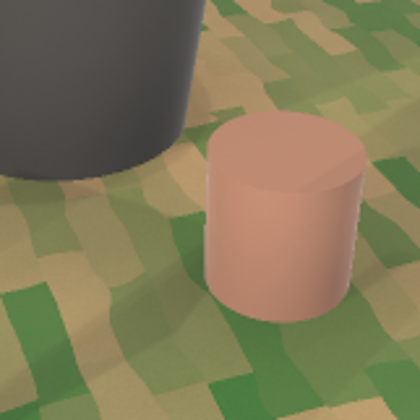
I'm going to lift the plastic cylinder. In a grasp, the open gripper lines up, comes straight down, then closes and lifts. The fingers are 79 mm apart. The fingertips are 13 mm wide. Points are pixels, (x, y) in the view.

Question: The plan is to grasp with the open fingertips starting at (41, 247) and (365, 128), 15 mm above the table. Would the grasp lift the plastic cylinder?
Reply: No.
